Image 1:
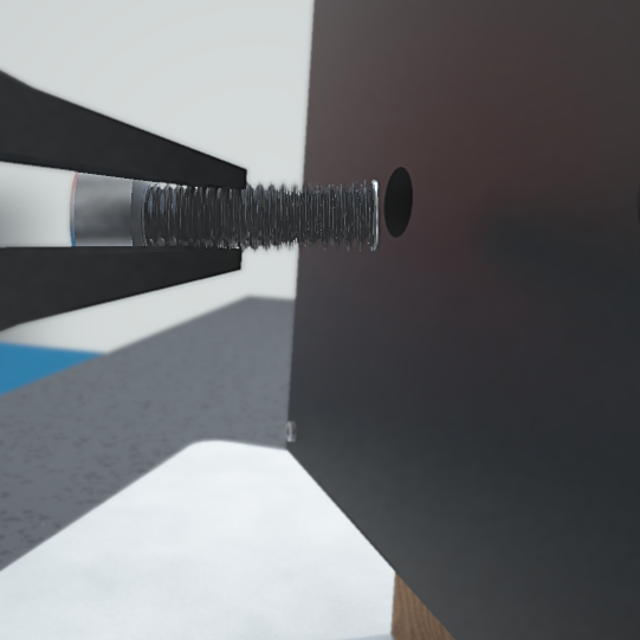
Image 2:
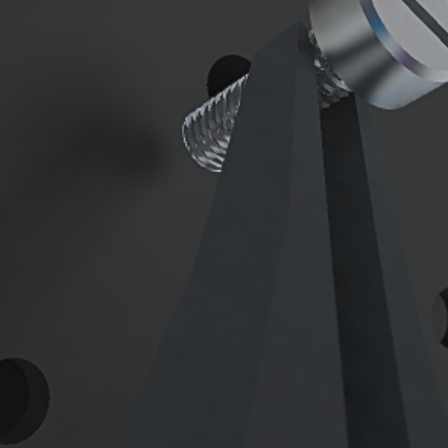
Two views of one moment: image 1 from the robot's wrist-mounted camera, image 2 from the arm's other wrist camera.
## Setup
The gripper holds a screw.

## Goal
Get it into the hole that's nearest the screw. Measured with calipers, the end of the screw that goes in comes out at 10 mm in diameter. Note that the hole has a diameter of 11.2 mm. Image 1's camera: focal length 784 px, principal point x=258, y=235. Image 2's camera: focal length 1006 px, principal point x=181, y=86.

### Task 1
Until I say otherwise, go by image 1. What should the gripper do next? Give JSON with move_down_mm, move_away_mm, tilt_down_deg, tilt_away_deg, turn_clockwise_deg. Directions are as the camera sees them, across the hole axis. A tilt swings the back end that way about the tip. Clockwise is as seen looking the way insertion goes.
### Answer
{"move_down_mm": -2.0, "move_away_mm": 16.0, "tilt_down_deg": -5, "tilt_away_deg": -19, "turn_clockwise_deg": 0}

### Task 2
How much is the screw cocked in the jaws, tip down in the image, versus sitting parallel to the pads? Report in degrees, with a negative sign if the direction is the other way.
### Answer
-4

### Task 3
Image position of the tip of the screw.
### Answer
x=378, y=215

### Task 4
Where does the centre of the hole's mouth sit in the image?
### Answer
x=397, y=202

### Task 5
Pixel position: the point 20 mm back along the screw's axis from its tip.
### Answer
x=231, y=217

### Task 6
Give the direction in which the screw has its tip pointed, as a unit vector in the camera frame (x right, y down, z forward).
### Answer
[1.00, -0.01, -0.10]

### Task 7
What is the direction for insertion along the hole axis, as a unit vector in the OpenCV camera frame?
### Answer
[0.97, 0.06, 0.23]

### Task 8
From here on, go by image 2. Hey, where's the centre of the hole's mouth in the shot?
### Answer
x=235, y=88

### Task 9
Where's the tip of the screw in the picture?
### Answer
x=206, y=142

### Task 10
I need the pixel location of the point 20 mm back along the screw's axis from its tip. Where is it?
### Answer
x=300, y=82

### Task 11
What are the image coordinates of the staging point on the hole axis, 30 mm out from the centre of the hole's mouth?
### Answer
x=359, y=51

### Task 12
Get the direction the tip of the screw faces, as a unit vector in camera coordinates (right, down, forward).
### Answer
[-0.61, 0.44, 0.66]

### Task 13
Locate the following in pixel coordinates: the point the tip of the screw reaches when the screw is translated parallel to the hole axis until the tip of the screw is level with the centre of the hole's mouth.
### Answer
x=172, y=150

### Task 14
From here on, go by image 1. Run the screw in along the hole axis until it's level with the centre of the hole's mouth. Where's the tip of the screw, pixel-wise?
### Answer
x=443, y=219

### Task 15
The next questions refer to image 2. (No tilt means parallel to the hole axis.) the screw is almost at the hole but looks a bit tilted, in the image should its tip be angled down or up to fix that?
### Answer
its tip should be angled up.

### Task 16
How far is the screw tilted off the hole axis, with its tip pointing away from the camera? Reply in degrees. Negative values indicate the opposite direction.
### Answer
-13

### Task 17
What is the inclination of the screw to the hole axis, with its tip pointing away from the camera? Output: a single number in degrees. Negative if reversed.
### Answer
-13
